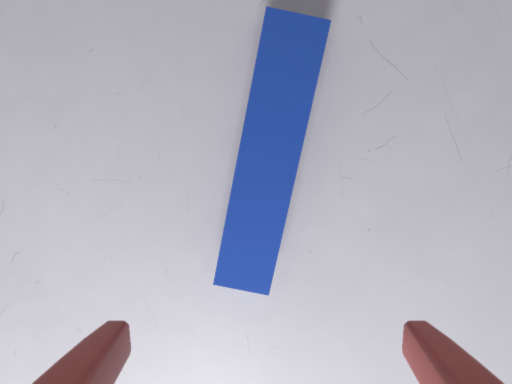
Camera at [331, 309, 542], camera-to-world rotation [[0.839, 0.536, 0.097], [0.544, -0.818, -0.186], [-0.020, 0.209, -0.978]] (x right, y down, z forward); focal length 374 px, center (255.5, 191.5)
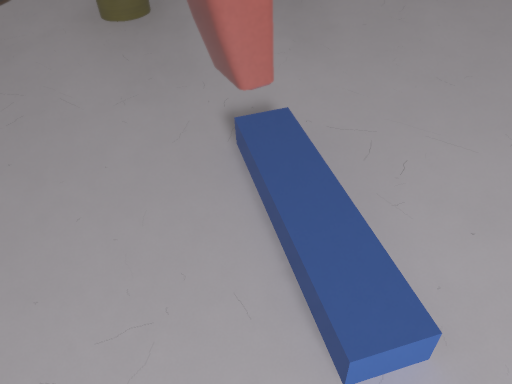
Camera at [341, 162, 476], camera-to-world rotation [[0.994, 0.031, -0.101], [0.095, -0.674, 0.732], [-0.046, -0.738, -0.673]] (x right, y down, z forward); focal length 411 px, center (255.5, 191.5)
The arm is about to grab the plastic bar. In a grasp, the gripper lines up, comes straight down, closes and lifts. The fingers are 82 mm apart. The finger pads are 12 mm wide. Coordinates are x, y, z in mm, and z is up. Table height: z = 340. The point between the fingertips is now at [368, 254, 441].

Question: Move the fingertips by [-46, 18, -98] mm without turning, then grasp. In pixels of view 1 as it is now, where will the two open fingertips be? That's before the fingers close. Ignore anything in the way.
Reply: [136, 162] and [288, 161]

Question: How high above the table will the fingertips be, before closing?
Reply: 3 mm

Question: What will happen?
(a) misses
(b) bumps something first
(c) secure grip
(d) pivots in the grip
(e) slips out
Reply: b
